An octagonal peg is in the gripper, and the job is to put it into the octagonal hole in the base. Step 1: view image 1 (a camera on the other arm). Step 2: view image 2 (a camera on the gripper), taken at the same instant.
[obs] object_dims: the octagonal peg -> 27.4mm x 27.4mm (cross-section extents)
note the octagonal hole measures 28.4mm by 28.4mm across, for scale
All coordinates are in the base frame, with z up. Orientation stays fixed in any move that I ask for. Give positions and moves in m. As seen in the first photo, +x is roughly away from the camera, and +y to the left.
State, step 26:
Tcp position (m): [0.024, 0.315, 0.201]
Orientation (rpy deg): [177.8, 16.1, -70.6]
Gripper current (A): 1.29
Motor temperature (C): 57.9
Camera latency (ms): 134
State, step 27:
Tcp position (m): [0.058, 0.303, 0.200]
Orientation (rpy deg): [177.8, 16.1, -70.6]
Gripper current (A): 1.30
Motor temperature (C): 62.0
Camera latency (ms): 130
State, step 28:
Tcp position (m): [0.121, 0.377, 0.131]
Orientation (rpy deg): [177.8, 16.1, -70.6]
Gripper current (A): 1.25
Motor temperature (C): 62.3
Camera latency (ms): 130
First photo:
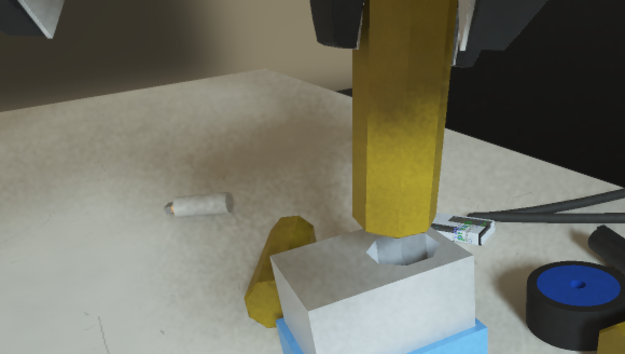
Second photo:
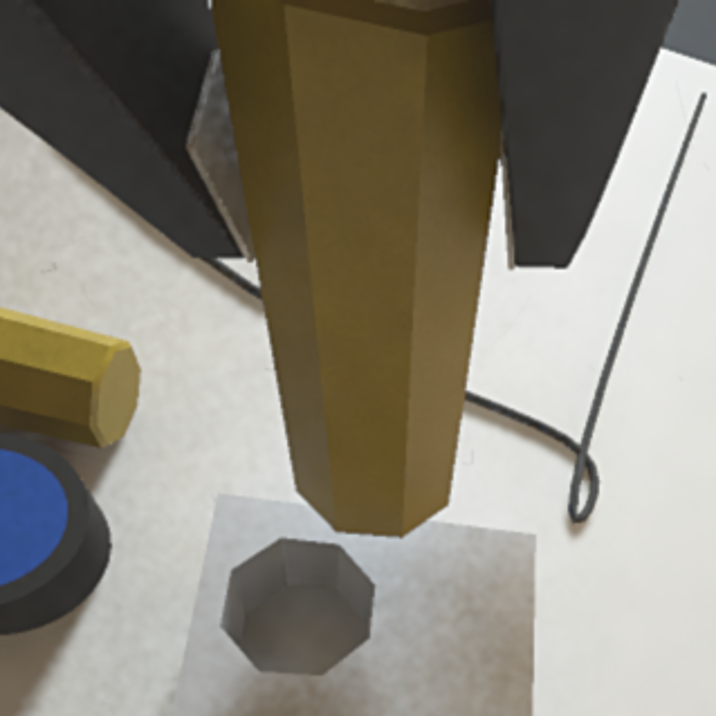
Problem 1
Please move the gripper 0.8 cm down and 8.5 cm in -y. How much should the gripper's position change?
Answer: [0.000, -0.085, -0.008]
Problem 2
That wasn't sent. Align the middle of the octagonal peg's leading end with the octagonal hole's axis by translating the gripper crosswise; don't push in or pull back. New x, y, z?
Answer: [0.143, 0.373, 0.131]
